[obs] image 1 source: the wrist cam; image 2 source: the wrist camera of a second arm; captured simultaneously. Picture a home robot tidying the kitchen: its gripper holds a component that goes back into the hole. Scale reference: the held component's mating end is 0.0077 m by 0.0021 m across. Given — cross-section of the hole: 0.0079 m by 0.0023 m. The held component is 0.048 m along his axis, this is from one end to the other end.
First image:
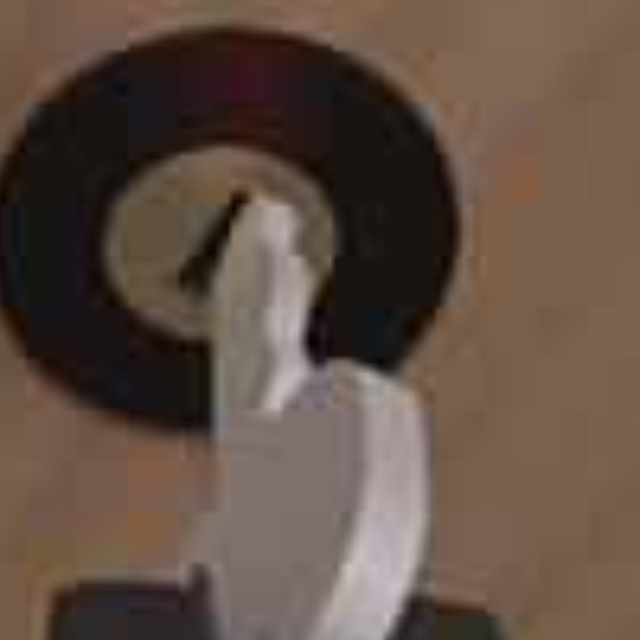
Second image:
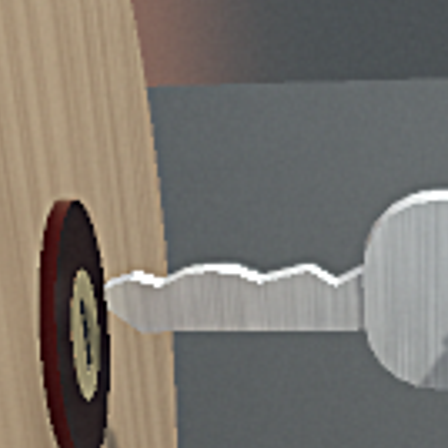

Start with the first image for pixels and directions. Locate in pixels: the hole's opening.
[219, 245]
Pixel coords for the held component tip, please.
[262, 214]
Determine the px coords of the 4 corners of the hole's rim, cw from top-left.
[236, 188], [271, 204], [203, 301], [169, 285]
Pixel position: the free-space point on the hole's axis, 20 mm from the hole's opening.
[233, 441]
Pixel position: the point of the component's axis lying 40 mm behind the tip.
[275, 627]
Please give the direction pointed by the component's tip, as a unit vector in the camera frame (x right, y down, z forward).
[0.16, -0.54, 0.83]
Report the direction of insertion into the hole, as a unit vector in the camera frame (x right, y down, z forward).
[0.13, -0.58, 0.81]
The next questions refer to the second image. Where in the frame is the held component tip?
[107, 294]
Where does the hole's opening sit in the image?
[85, 334]
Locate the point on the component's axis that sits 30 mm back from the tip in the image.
[395, 293]
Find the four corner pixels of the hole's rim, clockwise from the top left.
[82, 295], [91, 364], [88, 373], [79, 304]
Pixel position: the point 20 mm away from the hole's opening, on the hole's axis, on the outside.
[277, 332]
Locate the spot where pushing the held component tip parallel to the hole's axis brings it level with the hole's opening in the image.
[80, 294]
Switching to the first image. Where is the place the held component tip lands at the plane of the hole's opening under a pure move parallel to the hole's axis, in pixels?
[259, 189]
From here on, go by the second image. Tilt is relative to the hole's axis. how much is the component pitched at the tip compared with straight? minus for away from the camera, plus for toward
-3°
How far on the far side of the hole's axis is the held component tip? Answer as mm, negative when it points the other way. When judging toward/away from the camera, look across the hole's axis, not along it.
-1.6
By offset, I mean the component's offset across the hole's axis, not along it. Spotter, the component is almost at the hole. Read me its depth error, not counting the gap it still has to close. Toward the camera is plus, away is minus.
+1.6 mm
